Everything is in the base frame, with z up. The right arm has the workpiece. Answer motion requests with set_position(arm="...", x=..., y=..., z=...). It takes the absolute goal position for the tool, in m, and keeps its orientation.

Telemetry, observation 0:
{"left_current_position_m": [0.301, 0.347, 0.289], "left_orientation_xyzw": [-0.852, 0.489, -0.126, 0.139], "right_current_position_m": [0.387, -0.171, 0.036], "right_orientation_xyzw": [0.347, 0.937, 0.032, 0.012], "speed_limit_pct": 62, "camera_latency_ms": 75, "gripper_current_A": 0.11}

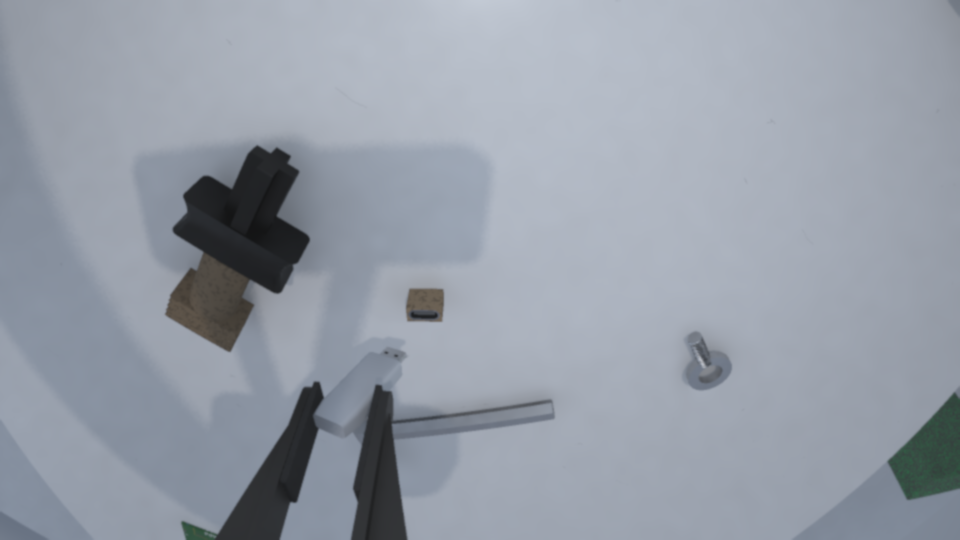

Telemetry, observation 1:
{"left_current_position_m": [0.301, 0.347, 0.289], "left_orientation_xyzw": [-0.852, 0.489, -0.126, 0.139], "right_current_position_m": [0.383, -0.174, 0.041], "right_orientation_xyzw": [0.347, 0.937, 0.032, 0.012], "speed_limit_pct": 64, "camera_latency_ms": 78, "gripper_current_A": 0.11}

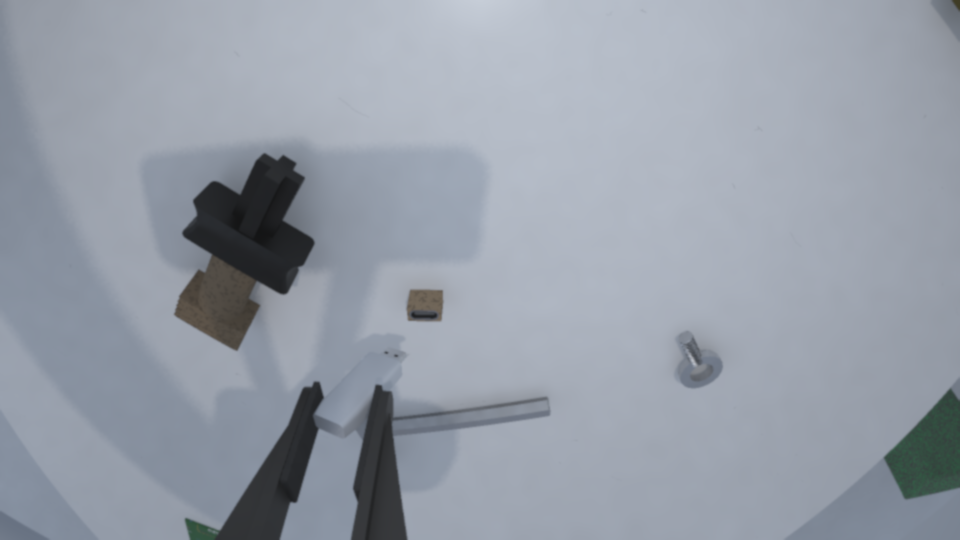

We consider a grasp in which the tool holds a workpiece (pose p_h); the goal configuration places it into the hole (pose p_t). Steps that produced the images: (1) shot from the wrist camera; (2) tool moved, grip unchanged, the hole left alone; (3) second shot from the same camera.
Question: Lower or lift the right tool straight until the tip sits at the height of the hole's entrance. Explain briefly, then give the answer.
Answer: Now at [0.383, -0.174, 0.041]
Move by [0.000, 0.000, -0.009]
x: 0.383 + 0.000 = 0.383
y: -0.174 + 0.000 = -0.174
z: 0.041 - 0.009 = 0.032
So: set_position(arm="right", x=0.383, y=-0.174, z=0.032)
